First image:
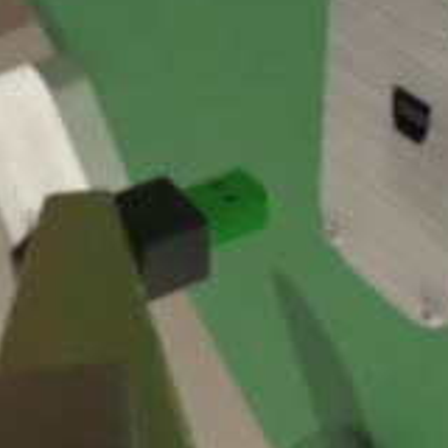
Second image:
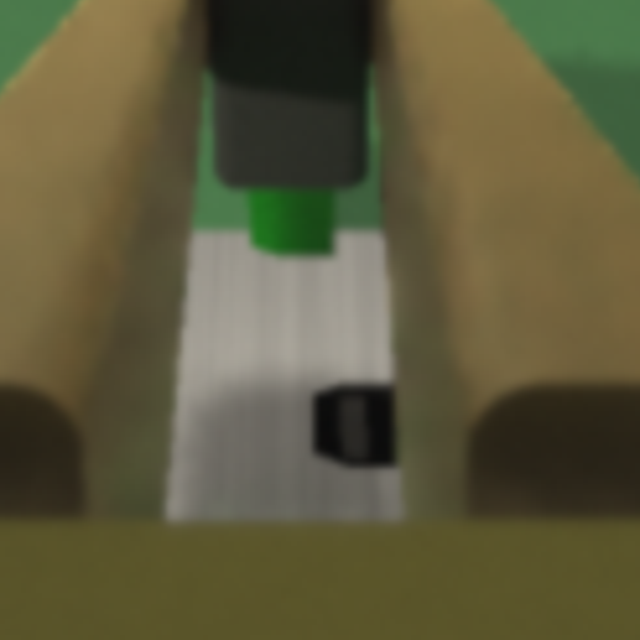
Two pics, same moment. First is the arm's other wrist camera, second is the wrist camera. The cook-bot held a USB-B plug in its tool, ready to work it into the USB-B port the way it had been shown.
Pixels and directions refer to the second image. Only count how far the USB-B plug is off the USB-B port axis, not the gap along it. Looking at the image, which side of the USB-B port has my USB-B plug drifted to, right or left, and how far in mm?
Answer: Left, 5.7 mm
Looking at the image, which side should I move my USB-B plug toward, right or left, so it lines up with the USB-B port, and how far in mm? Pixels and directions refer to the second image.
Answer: Right, 5.7 mm
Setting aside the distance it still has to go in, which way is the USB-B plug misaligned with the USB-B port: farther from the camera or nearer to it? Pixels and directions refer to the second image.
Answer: Farther
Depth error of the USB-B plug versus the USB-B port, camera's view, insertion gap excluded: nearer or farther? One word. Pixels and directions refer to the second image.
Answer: farther
